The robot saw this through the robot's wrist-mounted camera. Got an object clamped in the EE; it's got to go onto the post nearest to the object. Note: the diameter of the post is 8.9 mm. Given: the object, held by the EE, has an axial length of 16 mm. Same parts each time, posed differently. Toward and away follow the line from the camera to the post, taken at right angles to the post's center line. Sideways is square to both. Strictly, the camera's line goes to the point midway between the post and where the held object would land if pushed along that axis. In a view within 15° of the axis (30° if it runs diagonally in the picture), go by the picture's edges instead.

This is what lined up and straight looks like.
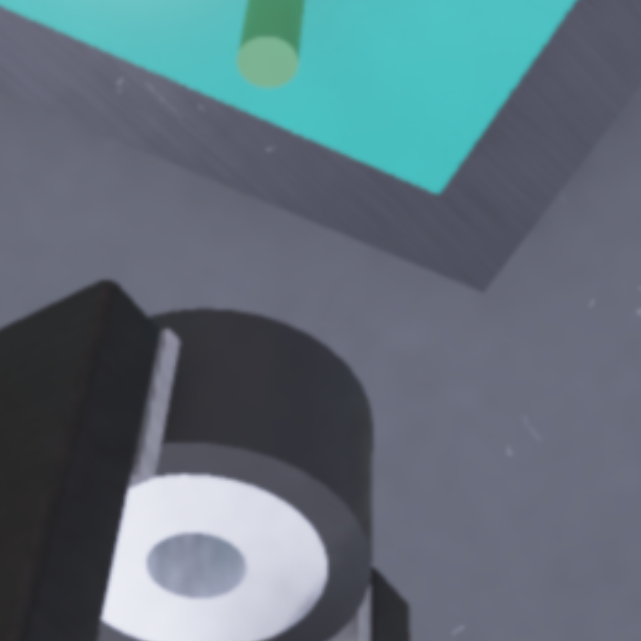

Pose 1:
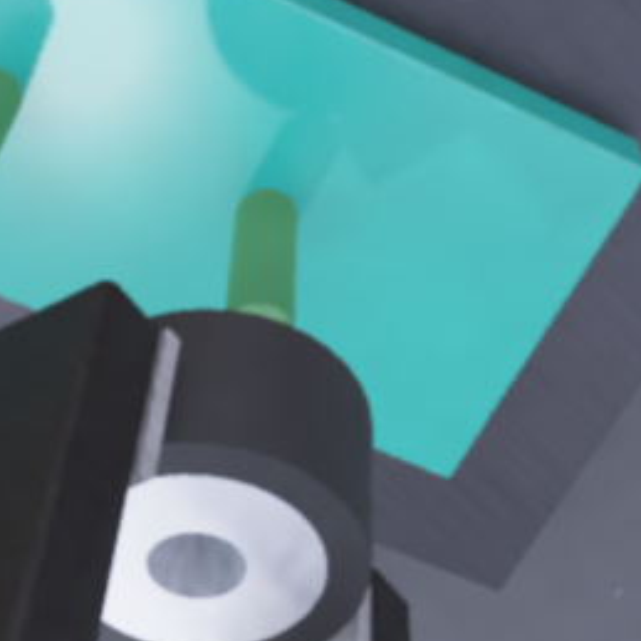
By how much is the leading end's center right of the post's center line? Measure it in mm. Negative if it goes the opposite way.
-4

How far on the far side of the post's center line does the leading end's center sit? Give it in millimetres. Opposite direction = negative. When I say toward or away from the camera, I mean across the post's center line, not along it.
-9
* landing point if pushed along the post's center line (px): [232, 271]
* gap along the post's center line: 26 mm

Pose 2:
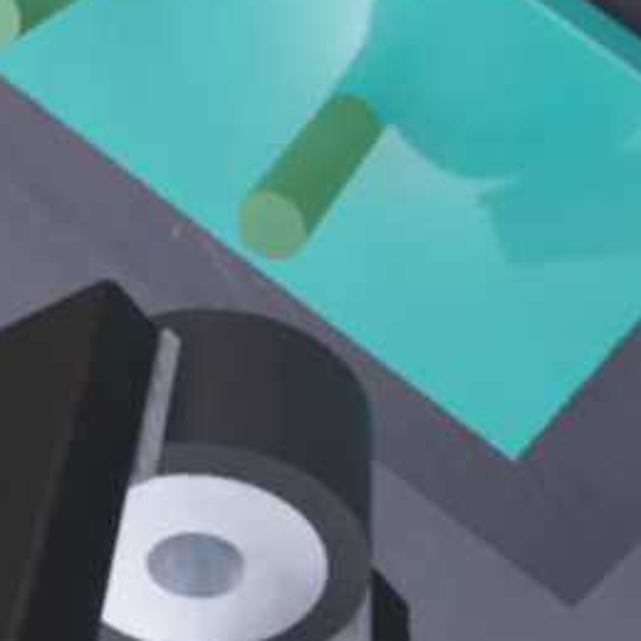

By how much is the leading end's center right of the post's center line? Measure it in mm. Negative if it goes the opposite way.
+8

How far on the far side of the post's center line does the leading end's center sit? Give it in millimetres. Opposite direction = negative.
+5
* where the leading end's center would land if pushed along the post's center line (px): [300, 295]
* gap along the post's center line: 23 mm

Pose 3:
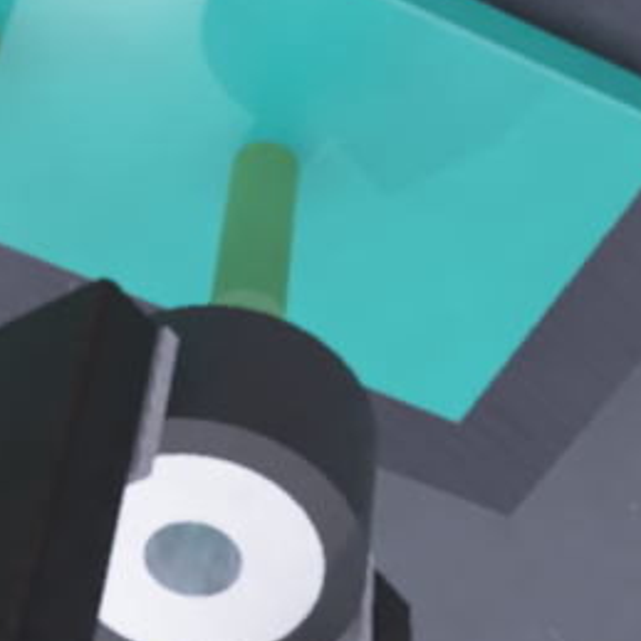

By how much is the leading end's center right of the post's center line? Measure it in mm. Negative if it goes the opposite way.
-1

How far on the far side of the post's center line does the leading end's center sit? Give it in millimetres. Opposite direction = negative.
-1
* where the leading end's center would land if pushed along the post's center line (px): [239, 311]
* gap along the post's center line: 16 mm

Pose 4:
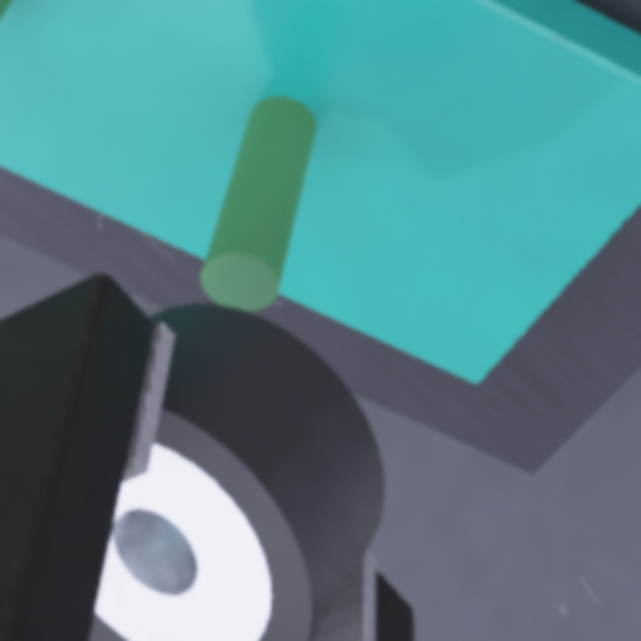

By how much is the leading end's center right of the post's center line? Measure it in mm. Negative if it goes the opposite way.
+5

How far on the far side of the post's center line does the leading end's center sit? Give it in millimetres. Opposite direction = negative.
+2
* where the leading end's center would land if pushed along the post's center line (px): [276, 304]
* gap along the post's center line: 18 mm

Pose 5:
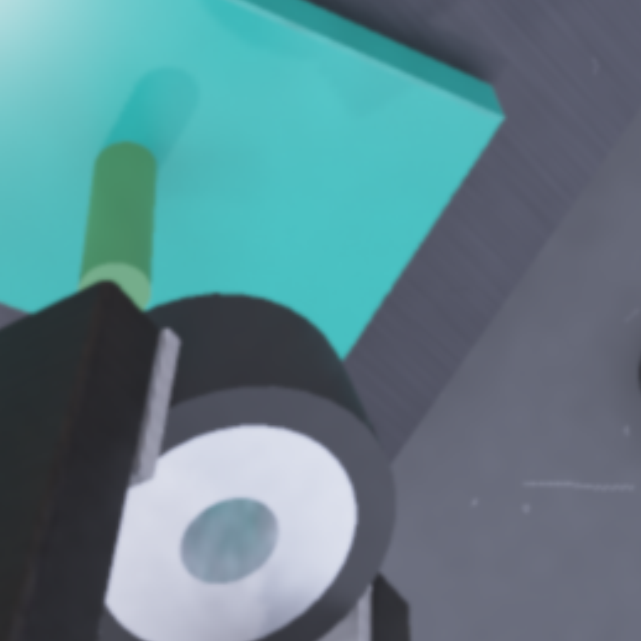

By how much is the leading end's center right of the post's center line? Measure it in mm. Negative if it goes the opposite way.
+10

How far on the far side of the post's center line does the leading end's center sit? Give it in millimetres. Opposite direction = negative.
-7
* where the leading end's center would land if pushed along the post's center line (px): [198, 245]
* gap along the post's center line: 30 mm

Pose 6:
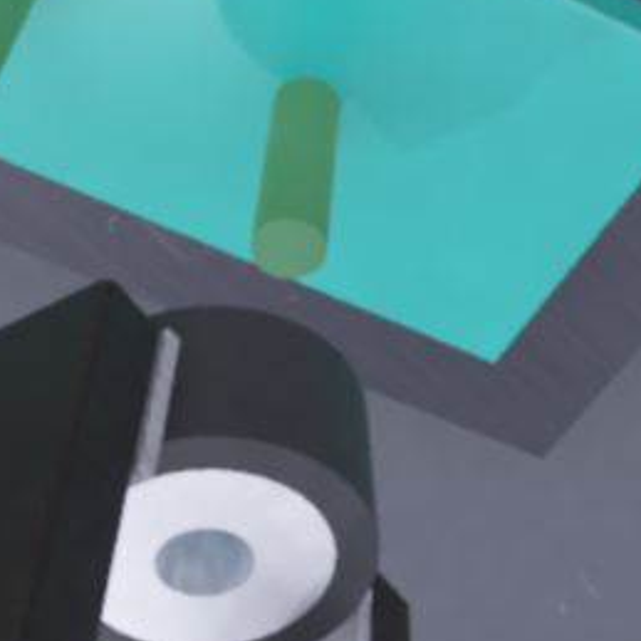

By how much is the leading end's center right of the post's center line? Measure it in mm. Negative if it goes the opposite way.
-6

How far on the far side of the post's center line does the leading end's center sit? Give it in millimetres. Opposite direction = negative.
+4
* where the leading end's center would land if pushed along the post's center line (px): [236, 271]
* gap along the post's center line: 21 mm

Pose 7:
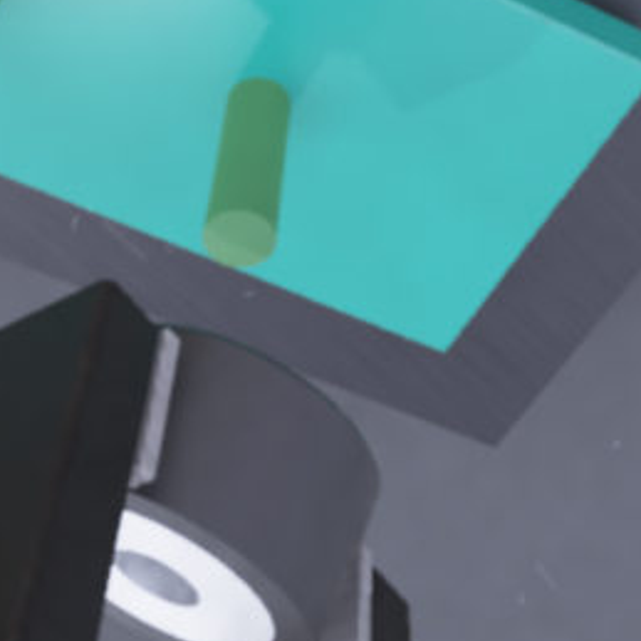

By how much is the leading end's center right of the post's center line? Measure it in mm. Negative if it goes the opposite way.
+2

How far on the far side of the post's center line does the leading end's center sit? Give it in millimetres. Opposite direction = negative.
-2
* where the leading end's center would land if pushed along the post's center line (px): [261, 229]
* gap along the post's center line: 29 mm
